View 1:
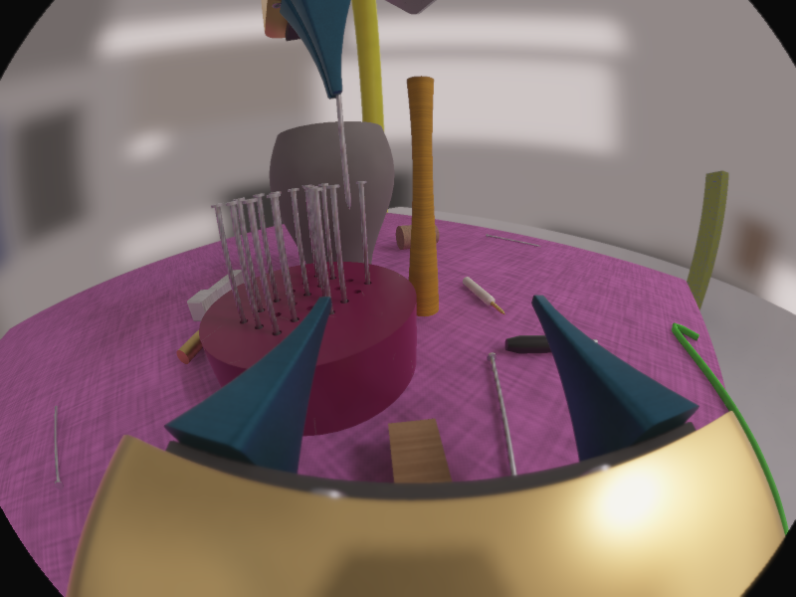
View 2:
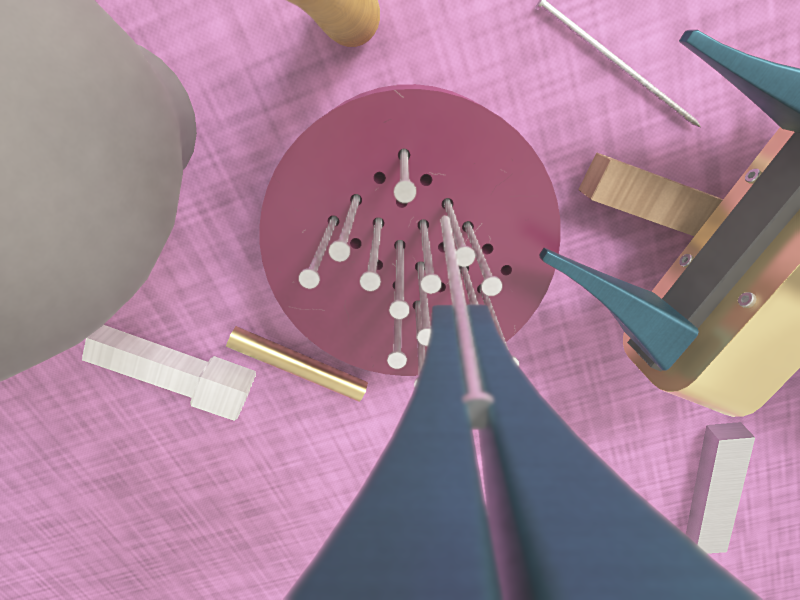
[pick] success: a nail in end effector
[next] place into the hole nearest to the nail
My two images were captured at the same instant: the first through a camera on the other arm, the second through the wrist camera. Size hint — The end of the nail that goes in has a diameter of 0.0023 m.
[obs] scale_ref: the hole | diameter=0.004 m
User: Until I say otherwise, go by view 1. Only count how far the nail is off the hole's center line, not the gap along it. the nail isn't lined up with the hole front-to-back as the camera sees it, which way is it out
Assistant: forward, toward the camera
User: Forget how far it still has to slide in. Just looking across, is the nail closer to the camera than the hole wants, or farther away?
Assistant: closer
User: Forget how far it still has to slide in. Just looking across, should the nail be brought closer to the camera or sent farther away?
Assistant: farther away
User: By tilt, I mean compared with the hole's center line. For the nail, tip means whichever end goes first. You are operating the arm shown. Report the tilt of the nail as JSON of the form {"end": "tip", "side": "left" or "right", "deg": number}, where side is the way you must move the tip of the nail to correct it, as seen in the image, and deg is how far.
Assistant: {"end": "tip", "side": "left", "deg": 3}
